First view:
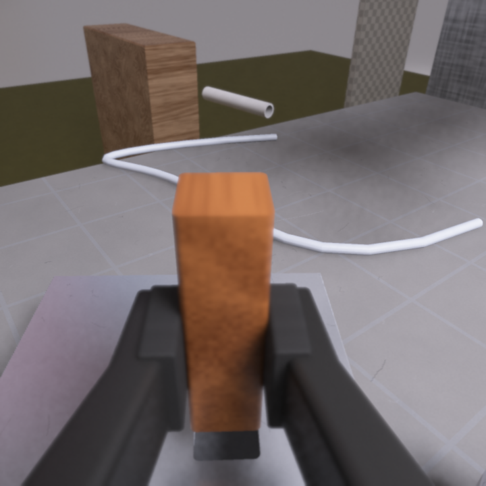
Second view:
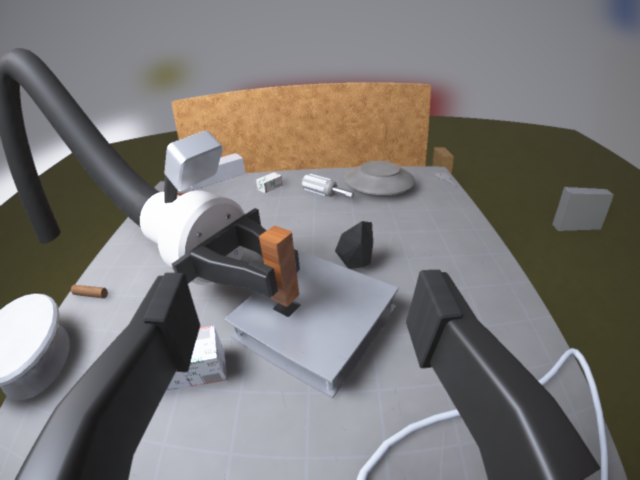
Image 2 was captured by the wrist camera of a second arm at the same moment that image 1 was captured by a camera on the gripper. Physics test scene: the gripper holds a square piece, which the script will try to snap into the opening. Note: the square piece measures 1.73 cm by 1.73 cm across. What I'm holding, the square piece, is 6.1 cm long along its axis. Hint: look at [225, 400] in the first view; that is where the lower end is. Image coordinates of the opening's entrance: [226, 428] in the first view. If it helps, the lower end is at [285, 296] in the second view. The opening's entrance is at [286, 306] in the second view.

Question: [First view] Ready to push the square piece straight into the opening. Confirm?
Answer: Yes. It's lined up and straight, so guide it straight in.
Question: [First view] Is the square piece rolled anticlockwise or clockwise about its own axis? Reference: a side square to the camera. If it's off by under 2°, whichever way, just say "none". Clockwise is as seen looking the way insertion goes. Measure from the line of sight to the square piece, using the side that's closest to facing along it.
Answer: none
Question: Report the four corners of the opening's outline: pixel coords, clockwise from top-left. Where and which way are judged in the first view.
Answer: [195, 402], [256, 400], [261, 458], [192, 461]
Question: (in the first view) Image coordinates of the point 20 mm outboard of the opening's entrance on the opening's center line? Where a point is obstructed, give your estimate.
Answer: [226, 381]
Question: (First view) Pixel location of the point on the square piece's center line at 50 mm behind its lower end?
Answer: [223, 240]
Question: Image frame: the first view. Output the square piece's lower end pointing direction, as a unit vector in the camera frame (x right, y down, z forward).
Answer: [-0.02, 0.83, 0.55]
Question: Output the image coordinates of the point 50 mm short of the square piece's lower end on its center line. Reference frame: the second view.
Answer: [277, 246]
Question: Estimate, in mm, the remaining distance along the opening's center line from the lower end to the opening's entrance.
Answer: 12.2 mm
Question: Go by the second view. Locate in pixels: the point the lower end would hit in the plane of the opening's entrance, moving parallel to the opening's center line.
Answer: [287, 306]
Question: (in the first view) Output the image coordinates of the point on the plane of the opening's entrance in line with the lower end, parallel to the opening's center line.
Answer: [225, 428]
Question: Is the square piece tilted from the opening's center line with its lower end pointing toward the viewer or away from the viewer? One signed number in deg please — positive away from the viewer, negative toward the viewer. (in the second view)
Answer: -0.1
